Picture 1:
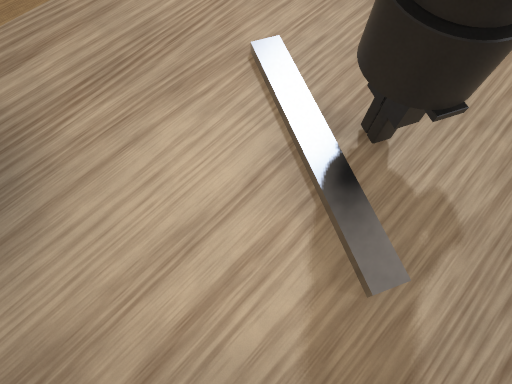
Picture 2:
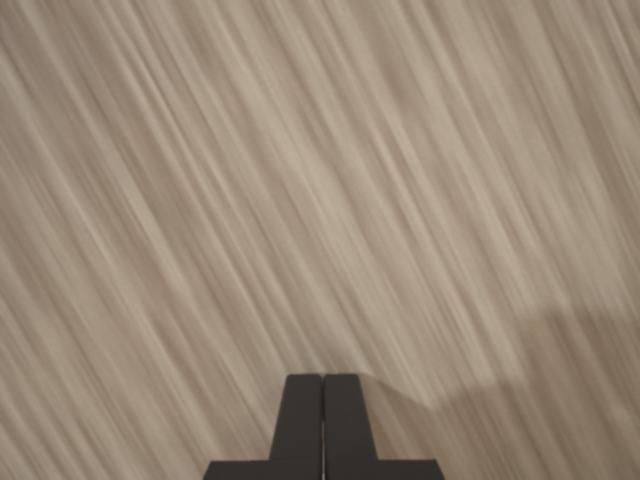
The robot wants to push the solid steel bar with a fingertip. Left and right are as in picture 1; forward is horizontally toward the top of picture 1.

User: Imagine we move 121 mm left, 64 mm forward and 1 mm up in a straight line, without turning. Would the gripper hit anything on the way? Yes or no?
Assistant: Yes
